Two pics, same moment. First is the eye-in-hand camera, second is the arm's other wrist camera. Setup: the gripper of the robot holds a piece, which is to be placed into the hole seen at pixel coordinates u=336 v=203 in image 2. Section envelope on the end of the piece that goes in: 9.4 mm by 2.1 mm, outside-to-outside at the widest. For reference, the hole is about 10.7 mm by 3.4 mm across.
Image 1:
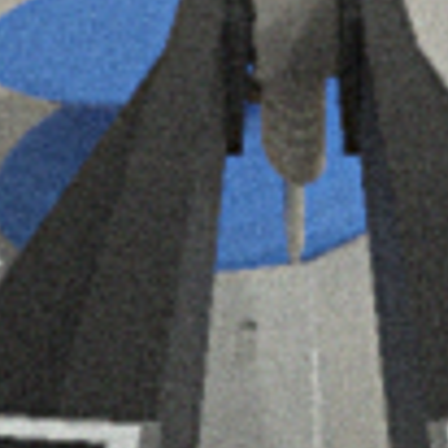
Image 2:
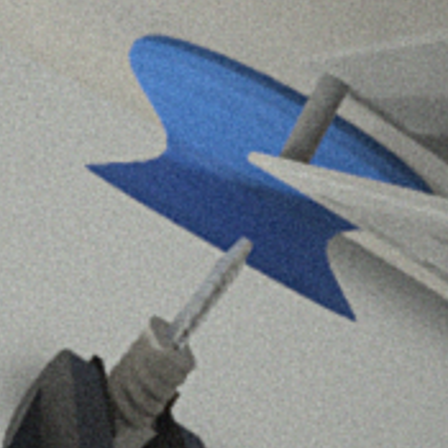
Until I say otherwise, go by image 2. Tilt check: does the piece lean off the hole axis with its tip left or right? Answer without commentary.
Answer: right
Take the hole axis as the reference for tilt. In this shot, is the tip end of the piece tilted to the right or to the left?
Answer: It's tilted to the right.
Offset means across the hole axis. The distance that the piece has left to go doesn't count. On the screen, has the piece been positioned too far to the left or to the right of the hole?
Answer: It has been positioned too far to the left.
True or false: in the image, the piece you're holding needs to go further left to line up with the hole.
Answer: False
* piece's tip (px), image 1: [293, 259]
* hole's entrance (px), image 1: [244, 341]
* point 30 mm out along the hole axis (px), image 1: [209, 152]
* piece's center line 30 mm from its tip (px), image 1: [292, 56]
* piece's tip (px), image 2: [247, 240]
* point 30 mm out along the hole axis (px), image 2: [233, 382]
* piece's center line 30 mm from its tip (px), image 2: [124, 402]
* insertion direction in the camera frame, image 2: [0.47, -0.87, -0.16]
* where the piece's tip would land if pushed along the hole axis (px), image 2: [284, 173]
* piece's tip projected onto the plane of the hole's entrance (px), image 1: [304, 325]
